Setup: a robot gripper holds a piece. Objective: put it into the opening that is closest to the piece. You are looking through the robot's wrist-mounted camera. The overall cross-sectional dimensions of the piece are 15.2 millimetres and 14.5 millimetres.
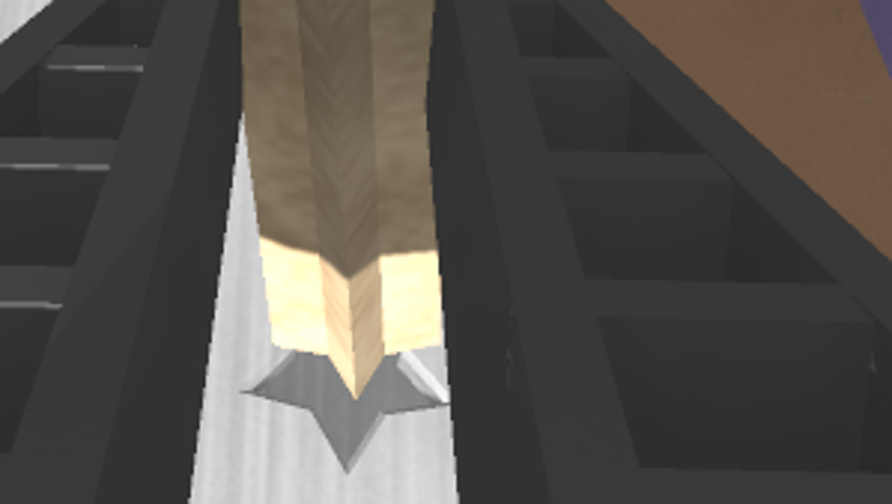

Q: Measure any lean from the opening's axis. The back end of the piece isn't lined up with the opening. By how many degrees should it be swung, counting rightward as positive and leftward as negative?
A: +9.0°
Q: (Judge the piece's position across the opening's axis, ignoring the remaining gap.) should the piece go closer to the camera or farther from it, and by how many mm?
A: closer to the camera, 0.7 mm
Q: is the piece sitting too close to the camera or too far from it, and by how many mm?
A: too far from the camera, 0.7 mm
